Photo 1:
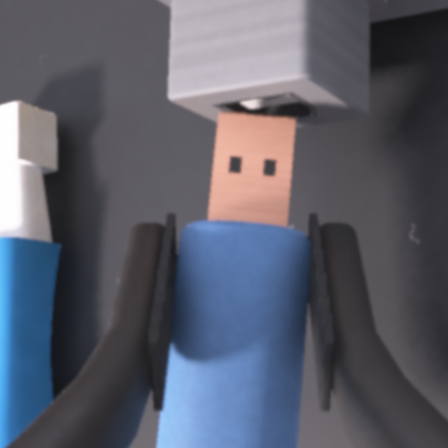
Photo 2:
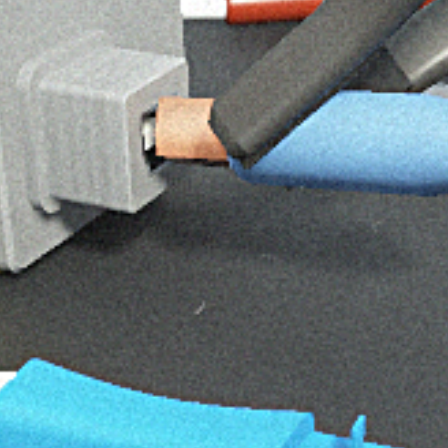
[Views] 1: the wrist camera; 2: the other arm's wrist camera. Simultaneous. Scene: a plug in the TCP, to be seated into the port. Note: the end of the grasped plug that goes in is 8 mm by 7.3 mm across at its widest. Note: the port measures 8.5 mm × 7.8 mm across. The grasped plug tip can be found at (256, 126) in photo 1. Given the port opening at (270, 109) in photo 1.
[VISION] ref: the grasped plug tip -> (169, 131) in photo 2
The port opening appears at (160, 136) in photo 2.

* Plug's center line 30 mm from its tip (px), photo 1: (230, 409)
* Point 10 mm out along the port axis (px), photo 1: (269, 199)
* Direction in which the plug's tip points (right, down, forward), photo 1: [0.09, -0.97, 0.23]
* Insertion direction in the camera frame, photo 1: [0.02, -0.99, 0.15]
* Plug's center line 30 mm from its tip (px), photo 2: (379, 143)
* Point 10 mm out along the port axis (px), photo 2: (227, 147)
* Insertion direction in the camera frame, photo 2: [-0.89, -0.25, 0.38]
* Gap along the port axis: 2.1 mm
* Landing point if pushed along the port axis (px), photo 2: (156, 129)
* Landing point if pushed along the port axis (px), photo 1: (257, 107)
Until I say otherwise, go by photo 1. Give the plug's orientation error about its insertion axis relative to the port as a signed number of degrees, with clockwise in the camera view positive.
30°
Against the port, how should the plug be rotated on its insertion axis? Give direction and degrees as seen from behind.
Anticlockwise 30°
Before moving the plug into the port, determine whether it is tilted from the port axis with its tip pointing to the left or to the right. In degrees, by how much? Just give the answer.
Right, 4°
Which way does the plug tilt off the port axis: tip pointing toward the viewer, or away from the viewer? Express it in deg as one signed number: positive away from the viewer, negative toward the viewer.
5
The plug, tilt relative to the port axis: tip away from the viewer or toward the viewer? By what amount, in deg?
Away, 5°
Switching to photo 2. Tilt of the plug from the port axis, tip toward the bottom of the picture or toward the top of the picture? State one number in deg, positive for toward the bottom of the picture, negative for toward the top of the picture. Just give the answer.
5
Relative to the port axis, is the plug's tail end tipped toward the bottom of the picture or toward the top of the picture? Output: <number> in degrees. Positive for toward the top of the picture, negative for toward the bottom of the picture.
5
